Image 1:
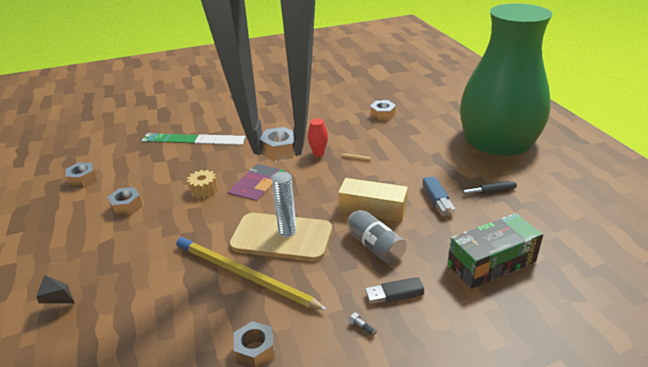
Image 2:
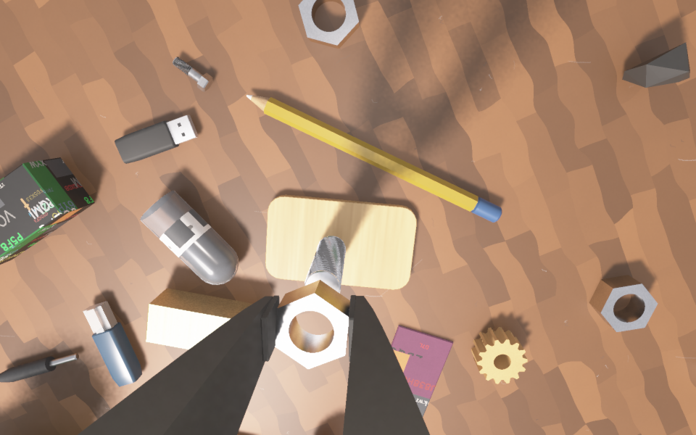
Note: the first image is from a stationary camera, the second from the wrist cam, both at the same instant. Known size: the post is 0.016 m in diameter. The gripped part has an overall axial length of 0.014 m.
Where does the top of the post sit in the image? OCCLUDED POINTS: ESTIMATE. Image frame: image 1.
(281, 176)

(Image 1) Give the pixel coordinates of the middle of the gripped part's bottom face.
(279, 151)

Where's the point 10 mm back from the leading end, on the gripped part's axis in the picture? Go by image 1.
(278, 140)

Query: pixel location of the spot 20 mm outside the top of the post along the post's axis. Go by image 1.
(279, 155)

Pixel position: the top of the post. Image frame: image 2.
(322, 288)

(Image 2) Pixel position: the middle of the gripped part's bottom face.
(317, 315)

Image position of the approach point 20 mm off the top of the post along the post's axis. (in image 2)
(317, 307)

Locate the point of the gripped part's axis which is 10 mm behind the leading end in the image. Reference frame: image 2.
(312, 327)

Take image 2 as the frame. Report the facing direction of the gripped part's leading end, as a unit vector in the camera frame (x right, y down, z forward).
[0.08, -0.23, 0.97]

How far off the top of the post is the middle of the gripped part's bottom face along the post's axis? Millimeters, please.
22.2 mm

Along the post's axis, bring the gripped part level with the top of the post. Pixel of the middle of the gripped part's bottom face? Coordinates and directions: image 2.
(322, 292)

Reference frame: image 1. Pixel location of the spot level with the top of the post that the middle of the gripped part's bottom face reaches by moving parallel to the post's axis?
(281, 175)

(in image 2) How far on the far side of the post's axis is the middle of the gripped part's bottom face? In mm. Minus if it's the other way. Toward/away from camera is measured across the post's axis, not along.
+2.1

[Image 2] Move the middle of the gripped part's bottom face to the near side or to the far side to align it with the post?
Near side

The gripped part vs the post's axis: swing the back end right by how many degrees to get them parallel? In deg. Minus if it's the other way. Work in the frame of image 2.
+3

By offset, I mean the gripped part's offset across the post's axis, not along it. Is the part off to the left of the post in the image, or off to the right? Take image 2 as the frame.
It's off to the right.

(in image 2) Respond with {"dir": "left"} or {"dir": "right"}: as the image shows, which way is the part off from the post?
{"dir": "right"}

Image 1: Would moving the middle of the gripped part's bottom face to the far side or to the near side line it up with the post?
Near side

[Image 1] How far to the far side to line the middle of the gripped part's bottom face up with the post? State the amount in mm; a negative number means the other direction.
-2.2
